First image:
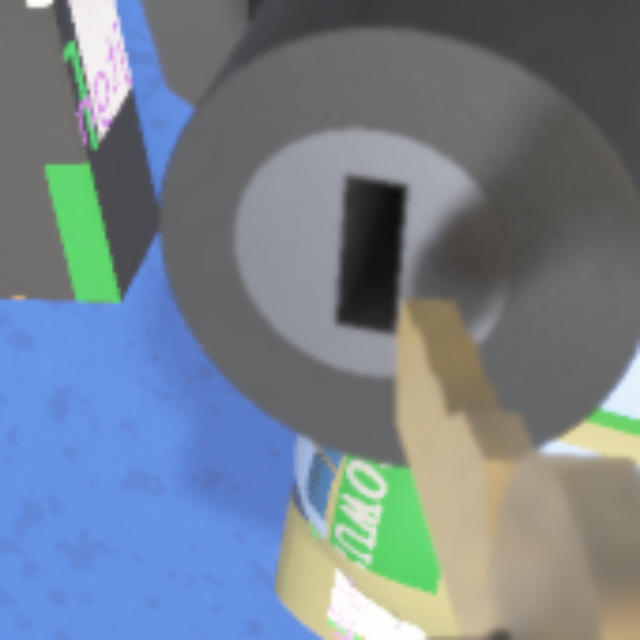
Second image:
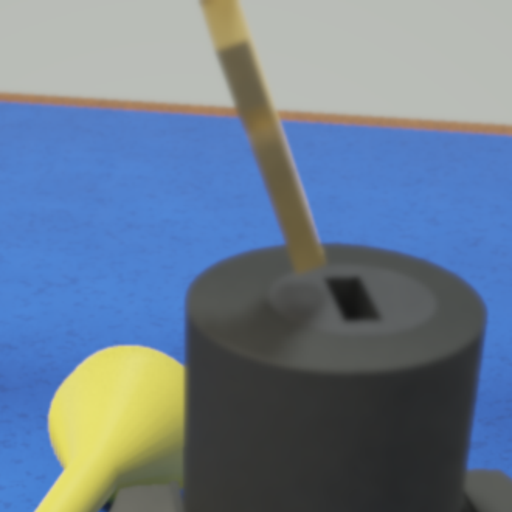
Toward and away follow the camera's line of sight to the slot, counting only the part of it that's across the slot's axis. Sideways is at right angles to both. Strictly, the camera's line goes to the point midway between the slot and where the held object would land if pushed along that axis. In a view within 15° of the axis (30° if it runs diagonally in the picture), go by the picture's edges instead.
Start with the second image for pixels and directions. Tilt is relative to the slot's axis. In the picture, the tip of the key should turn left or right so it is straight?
left
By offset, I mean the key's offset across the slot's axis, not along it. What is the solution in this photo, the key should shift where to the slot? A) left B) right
B
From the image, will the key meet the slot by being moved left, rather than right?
No
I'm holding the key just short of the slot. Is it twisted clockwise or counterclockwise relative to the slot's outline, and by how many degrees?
Clockwise, 4 degrees.
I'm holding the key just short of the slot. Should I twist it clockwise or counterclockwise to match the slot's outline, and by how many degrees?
Counterclockwise, 4 degrees.
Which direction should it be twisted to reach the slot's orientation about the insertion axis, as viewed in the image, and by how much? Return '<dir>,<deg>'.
counterclockwise,4
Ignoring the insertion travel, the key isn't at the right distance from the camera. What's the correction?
Bring it closer to the camera.
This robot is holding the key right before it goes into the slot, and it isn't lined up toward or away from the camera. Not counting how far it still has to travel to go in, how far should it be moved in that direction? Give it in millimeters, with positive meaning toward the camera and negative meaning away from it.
+0.7 mm
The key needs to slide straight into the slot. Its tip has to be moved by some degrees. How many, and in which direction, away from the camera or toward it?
11 degrees, toward the camera.
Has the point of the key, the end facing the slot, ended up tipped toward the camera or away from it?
Away from it
